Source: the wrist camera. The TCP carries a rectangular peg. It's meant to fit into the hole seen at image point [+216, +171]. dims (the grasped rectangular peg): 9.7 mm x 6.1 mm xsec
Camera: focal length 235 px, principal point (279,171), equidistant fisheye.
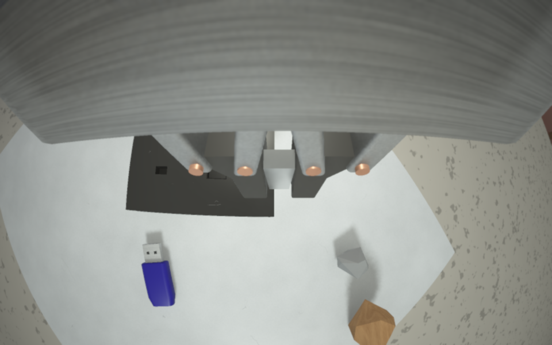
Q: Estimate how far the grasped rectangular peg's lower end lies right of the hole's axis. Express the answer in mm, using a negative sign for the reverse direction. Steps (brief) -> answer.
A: Lower end at (279,183), hole at (216,171)
Gap along the axis ≈ 13.5 mm
Pushed straight in, it lands at (275,186)
Its miss has a component of 59.8 px right
Scale that way ≈ 1.81 px/mm
Offset = 59.8 / 1.81 = 33.0 mm
Final answer: +33.0

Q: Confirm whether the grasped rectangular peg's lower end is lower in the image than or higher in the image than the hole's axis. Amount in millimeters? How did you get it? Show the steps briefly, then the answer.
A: Lower end at (279,183), hole at (216,171)
Gap along the axis ≈ 13.5 mm
Pushed straight in, it lands at (275,186)
Its miss has a component of 13.2 px down in the image
Scale that way ≈ 1.79 px/mm
Offset = 13.2 / 1.79 = 7.4 mm
Final answer: 7.4 mm lower

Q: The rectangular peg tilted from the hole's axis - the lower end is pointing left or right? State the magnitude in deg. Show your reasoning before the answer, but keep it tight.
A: Lower end at (279,183)
30 mm back along its center line: (279,169)
If it were straight, that would be at (290,170)
The difference has a component of 11.2 px left
At about 2.65 px/mm, that's 11.2 / 2.65 = 4.2 mm
Its tail end leans asin(4.2 / 30) = 8° that way, so its lower end points right
Final answer: 8° right

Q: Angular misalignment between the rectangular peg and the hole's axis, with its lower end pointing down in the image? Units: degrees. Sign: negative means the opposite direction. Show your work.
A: Lower end at (279,183)
30 mm back along its center line: (279,169)
If it were straight, that would be at (290,170)
The difference has a component of 0.7 px up in the image
At about 2.63 px/mm, that's 0.7 / 2.63 = 0.3 mm
Its tail end leans asin(0.3 / 30) = 1° that way, so its lower end points down in the image
Final answer: +1

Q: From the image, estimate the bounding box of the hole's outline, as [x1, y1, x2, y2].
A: [207, 165, 226, 178]

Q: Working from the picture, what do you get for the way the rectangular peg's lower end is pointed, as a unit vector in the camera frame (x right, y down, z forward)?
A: [0.00, 0.21, 0.98]

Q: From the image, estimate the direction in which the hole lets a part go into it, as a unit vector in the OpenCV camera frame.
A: [-0.14, 0.20, 0.97]

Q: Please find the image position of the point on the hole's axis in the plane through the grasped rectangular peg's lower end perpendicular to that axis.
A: (213,166)
